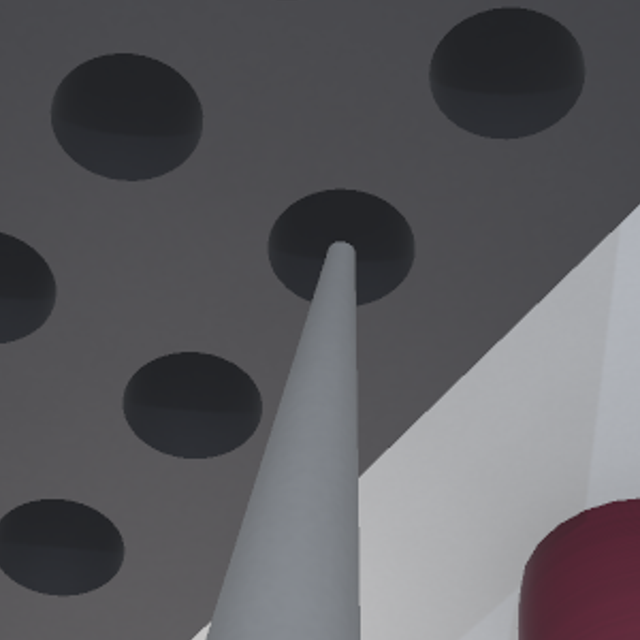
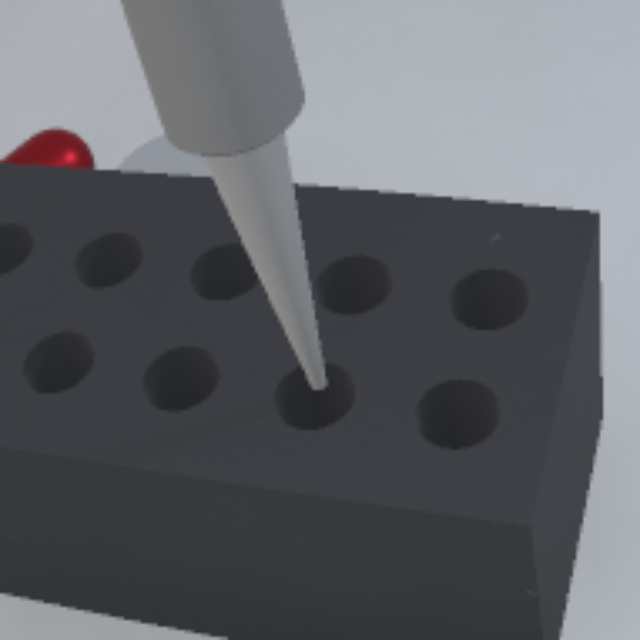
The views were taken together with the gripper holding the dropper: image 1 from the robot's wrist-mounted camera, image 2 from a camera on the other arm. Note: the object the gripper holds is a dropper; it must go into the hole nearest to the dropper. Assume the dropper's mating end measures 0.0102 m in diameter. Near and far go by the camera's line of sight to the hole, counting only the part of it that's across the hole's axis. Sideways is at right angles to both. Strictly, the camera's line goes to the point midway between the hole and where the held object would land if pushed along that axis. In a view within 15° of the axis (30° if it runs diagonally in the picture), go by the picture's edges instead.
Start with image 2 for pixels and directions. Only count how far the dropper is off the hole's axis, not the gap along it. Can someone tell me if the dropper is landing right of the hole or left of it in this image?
It's landing right of it.
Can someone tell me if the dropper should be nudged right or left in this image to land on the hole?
It should be nudged left.
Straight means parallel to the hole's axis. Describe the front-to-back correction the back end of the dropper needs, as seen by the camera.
Leaning toward the camera
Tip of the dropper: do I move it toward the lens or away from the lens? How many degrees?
Away from the lens, 5°
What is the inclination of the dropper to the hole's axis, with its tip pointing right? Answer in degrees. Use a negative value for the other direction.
+1
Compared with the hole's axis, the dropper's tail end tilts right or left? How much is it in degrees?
1° left
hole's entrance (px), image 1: (341,249)
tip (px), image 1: (341,252)
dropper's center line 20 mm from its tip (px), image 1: (314,435)
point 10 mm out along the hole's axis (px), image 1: (341,334)
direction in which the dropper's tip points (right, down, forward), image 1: [0.12, -0.50, 0.86]
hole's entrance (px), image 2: (314,395)
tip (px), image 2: (319,384)
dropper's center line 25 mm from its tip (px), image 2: (275,246)
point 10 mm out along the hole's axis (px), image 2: (299,349)
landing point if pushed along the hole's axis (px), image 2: (321,392)
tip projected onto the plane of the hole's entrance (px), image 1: (341,238)
